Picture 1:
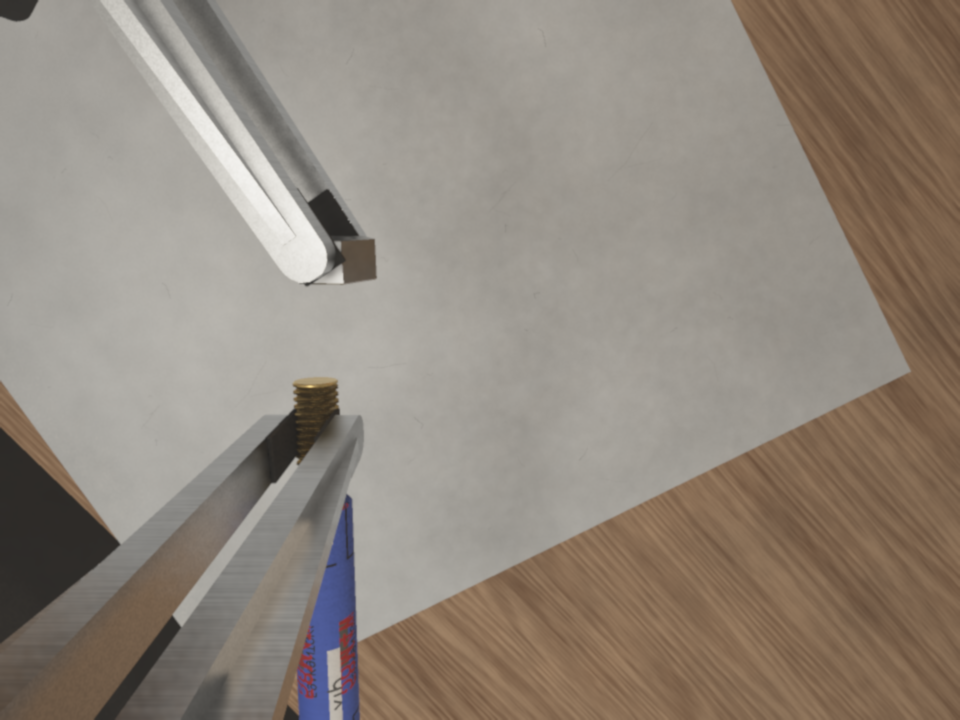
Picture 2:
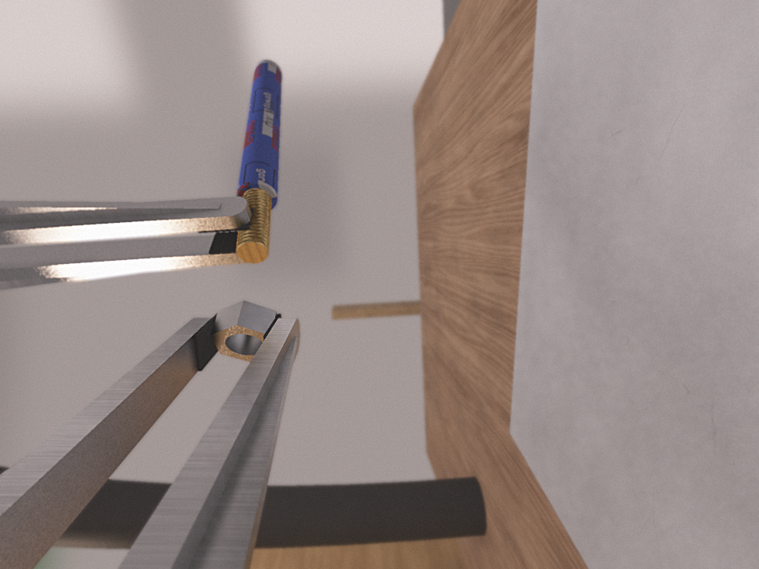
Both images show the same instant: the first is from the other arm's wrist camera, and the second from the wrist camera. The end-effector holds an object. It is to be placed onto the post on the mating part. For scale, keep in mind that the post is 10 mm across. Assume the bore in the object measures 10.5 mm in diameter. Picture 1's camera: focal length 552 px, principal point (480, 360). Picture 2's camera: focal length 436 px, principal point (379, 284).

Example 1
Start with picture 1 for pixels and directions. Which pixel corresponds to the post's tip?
(315, 380)

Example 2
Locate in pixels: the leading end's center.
(334, 279)

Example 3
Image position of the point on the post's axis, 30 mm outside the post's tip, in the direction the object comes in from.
(309, 241)

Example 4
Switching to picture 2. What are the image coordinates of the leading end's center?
(251, 319)

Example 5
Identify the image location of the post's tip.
(252, 253)

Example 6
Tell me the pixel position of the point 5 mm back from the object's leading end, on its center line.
(247, 334)

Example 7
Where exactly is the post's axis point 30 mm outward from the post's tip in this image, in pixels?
(245, 331)

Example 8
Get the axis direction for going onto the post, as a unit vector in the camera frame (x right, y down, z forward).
[-0.13, -0.74, 0.66]

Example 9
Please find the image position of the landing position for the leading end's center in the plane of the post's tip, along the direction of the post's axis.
(255, 264)

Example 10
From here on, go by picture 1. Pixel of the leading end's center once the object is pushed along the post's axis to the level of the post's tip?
(338, 381)

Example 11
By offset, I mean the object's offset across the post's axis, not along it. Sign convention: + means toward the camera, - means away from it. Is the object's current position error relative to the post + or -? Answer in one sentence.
The error is +.

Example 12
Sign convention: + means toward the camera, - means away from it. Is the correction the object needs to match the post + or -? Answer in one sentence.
The correction is -.

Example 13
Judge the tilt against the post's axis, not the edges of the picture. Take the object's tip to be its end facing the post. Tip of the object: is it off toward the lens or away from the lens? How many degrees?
Away from the lens, 8°

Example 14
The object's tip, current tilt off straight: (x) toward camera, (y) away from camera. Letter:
y

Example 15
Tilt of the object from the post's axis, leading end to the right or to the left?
Right

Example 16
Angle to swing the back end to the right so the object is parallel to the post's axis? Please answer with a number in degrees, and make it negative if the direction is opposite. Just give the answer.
2

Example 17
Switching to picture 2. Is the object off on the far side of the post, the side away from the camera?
Yes

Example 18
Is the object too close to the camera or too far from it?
Too far

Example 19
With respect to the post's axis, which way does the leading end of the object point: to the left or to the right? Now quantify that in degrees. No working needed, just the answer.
Right, 8°

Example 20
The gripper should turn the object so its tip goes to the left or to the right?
So the tip goes to the left.
